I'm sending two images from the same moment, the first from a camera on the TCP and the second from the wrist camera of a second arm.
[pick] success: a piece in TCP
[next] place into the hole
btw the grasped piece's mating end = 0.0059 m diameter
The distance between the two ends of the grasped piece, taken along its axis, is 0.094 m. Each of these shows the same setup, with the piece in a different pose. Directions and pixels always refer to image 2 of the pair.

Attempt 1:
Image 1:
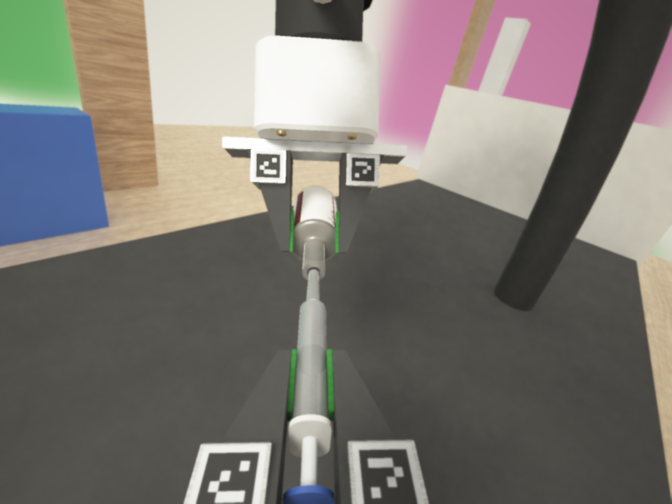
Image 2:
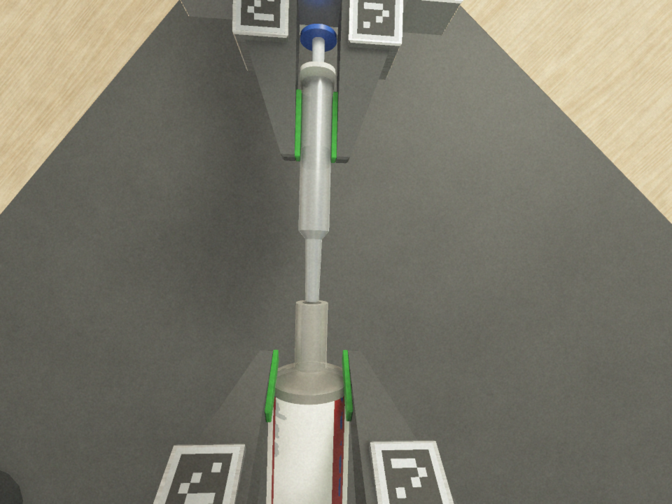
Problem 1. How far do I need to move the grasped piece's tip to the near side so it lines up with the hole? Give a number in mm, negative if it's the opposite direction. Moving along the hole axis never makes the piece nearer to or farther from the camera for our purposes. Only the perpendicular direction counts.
0
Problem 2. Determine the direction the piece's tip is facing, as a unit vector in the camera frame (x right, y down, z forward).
[-0.03, 1.00, 0.01]
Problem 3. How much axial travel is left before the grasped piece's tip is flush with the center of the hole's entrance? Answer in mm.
1 mm

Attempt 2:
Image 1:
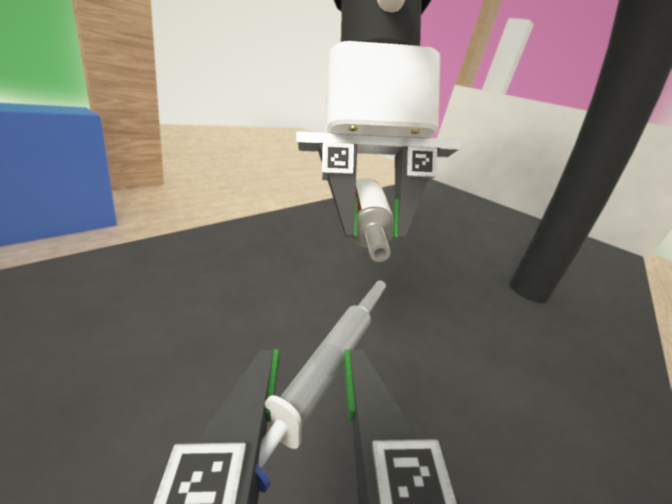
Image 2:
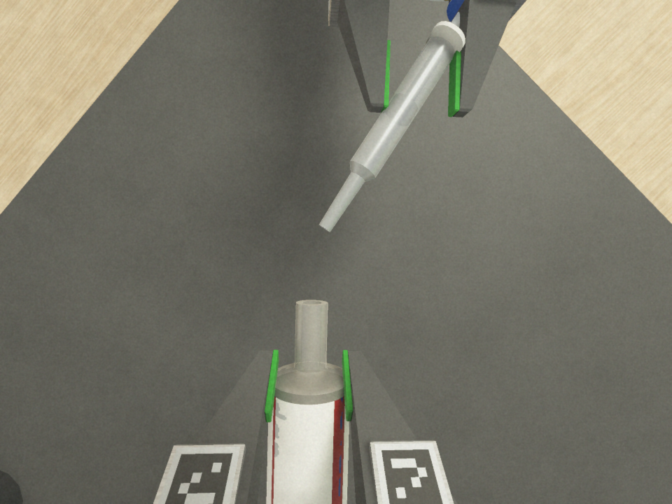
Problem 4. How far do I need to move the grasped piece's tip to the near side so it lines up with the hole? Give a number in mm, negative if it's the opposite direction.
0
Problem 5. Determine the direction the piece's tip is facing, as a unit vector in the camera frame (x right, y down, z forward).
[-0.54, 0.84, -0.01]
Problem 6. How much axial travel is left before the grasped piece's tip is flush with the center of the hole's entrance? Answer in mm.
27 mm
